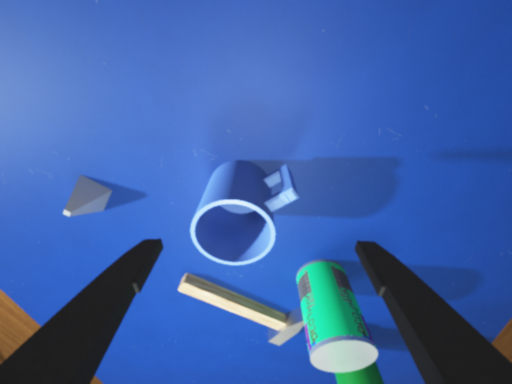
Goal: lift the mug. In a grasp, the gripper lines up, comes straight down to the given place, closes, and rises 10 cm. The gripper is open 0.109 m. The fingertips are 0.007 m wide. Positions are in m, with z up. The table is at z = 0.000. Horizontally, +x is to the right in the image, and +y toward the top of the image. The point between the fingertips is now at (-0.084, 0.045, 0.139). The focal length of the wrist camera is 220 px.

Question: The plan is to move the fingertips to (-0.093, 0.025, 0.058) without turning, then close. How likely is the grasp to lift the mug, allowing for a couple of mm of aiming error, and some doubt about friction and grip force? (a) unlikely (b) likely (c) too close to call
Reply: b
